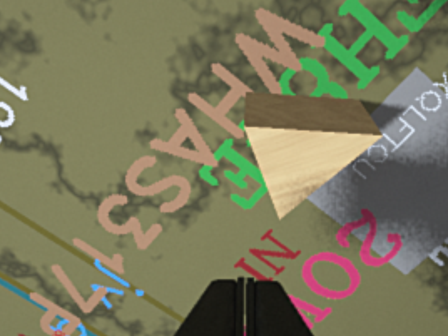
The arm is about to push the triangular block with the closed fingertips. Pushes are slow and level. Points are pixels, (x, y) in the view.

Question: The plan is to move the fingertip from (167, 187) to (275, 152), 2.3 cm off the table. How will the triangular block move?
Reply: It slides along with almost no turn.

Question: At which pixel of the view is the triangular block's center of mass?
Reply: (296, 140)
